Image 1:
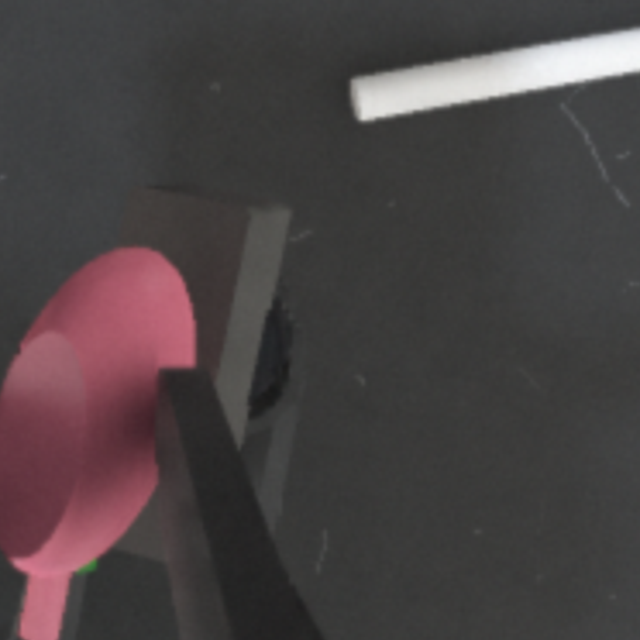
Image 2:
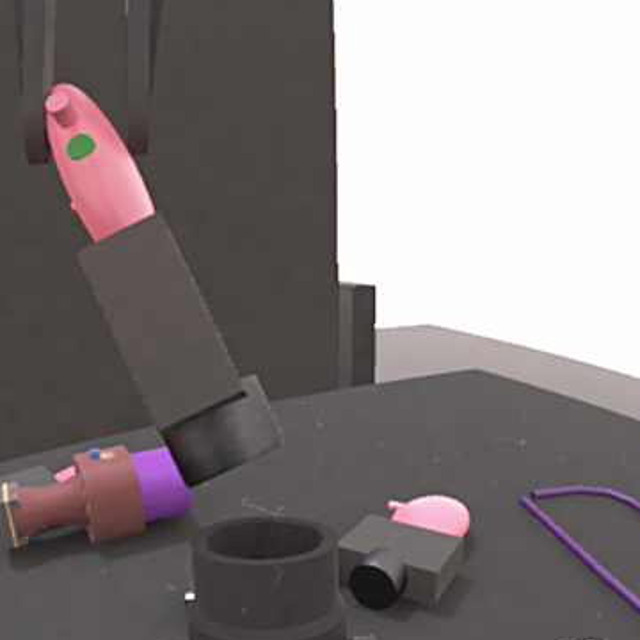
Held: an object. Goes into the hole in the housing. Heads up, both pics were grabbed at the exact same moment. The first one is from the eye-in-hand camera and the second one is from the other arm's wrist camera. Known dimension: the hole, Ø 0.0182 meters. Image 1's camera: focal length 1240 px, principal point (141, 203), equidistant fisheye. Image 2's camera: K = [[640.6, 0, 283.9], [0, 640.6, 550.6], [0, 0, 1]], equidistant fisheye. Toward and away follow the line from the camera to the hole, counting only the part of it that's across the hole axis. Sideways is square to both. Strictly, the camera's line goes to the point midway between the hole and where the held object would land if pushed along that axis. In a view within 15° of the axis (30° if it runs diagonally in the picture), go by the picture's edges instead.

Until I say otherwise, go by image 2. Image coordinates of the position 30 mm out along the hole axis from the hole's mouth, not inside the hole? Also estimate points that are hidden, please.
(258, 339)
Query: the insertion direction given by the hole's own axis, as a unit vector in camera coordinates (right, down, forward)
[0.02, 0.94, 0.34]
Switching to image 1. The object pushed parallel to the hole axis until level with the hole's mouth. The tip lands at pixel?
(213, 309)
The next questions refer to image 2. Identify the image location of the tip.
(236, 466)
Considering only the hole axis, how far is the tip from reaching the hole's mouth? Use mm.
9.5 mm
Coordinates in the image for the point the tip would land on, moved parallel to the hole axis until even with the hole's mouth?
(239, 522)
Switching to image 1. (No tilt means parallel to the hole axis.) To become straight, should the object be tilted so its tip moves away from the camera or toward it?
It should be tilted so its tip moves toward the camera.
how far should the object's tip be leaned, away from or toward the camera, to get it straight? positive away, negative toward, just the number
-21.9°
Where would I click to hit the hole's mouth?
(228, 368)
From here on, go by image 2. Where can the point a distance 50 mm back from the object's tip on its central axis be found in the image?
(114, 204)
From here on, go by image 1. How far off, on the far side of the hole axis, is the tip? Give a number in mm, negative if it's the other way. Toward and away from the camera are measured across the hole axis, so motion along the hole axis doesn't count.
-9.1
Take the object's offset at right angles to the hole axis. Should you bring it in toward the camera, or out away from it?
Out away from it
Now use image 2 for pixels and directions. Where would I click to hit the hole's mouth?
(263, 537)
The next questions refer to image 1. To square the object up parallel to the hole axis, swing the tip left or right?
Left
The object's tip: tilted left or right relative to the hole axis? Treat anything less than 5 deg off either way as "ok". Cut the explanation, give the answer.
Right
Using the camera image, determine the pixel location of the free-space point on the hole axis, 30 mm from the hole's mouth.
(268, 466)
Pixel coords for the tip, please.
(224, 335)
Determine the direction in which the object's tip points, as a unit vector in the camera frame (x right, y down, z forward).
[0.26, -0.02, 0.96]
